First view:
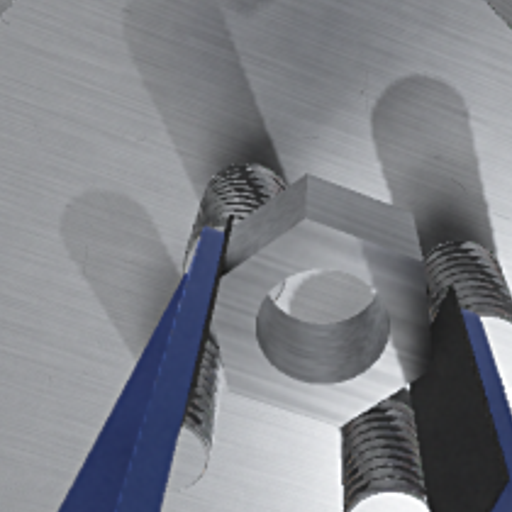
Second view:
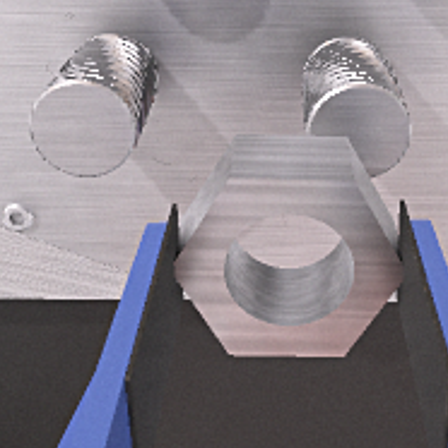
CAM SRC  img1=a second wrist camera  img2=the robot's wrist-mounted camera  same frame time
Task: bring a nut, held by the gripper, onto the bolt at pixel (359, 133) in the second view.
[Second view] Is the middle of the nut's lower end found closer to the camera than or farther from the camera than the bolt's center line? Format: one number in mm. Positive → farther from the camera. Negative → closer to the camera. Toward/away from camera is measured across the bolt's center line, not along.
10
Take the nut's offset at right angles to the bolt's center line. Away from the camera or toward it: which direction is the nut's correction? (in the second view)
Toward the camera.
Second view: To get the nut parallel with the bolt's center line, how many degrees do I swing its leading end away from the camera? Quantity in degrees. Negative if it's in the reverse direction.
0
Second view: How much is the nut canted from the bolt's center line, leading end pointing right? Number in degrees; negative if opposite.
0
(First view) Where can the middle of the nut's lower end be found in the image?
(322, 272)
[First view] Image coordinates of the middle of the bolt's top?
(234, 273)
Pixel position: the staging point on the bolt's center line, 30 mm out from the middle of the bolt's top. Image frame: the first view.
(215, 372)
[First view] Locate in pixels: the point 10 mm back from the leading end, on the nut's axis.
(322, 303)
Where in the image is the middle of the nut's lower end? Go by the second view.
(288, 218)
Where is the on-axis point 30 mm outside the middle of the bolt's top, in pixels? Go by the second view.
(376, 212)
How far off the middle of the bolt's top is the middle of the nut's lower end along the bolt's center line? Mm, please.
11 mm
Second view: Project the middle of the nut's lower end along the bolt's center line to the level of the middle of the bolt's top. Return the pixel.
(288, 190)
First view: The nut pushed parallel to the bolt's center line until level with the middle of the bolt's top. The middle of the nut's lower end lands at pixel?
(322, 243)
